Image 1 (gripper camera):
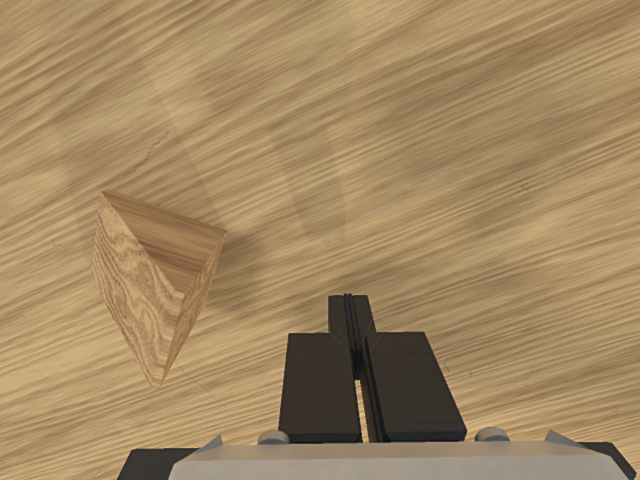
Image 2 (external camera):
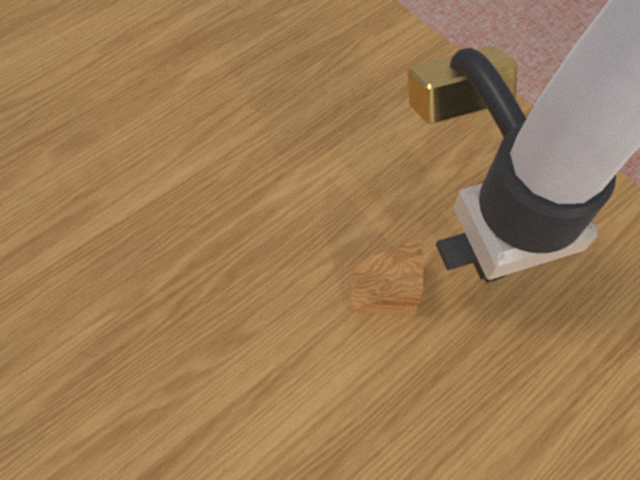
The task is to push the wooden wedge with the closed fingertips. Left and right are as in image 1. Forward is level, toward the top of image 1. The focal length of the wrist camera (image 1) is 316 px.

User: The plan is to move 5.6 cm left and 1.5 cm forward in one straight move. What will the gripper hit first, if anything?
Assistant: The wooden wedge

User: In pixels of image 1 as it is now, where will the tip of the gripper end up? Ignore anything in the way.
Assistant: [171, 268]

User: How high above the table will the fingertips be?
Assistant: 1.3 cm
